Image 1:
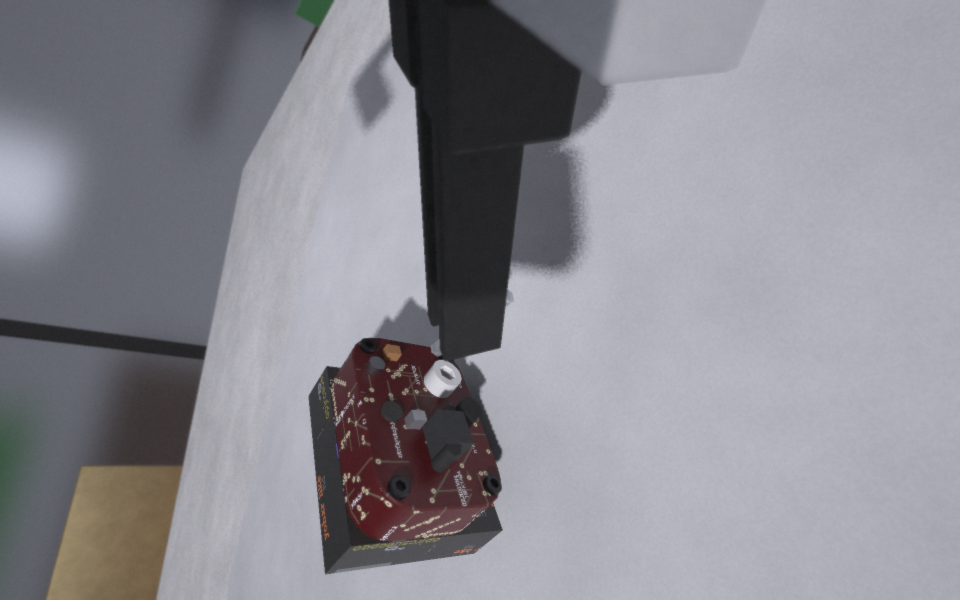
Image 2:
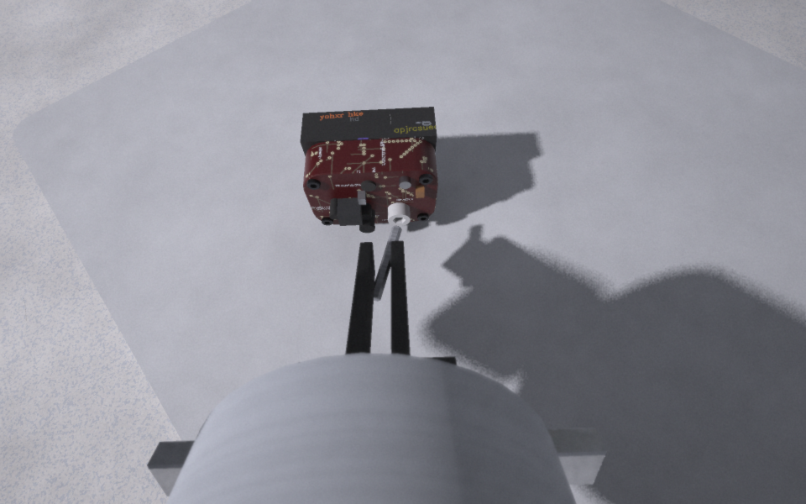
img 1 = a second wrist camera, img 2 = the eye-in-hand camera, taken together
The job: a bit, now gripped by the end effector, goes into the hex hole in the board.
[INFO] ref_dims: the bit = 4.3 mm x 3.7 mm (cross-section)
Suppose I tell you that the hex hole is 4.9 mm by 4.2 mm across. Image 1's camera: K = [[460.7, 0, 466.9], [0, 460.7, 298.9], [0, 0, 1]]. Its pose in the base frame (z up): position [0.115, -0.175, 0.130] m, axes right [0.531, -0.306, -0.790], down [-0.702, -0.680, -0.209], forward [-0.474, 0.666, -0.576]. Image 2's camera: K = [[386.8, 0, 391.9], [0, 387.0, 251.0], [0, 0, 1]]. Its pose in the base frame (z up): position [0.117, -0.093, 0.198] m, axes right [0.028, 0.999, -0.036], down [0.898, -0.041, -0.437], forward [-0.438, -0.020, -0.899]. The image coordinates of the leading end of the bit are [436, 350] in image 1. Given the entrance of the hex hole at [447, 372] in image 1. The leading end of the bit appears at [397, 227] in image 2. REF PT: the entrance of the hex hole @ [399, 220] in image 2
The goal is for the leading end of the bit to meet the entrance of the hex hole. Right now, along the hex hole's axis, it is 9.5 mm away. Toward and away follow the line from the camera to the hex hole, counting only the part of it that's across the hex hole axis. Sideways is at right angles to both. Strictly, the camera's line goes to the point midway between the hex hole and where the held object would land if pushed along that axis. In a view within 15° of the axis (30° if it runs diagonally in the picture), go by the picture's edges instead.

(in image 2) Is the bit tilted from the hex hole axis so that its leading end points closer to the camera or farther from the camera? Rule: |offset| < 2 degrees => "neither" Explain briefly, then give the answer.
If it were straight, the bit would be seen about 61° from end-on
It's seen about 60° from end-on
Its rear end leans 61 - 60 = 1° closer to the camera, so its leading end points farther from the camera
Final answer: neither

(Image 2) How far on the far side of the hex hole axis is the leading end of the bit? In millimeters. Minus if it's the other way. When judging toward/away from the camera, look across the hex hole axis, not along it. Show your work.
Image 2: leading end at [397, 227], hex hole at [399, 220]
Image 1: leading end at [436, 350], hex hole at [447, 372]
Let g be the gap along the axis, d the offset away from image 2's camera, and s the offset to the right in image 2
s ≈ -1.0 mm
In image 2 it looks 3.0 mm out along the axis: 0.86 g + 0.51 d = 3.0
In image 1 it looks -6.5 mm across the axis (right is positive): 0.71 d - 0.71 s = -6.5
Solving: g = 9.5 mm, d = -10.2 mm
Final answer: -10.2
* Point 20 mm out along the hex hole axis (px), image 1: [482, 329]
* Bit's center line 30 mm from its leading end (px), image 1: [501, 300]
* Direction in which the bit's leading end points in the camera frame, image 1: [-0.57, 0.48, 0.66]
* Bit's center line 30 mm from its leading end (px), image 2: [376, 293]
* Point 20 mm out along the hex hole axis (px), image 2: [400, 260]
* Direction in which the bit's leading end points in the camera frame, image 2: [0.26, -0.86, 0.44]
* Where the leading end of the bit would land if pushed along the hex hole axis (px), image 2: [396, 208]
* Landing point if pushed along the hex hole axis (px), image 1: [420, 371]
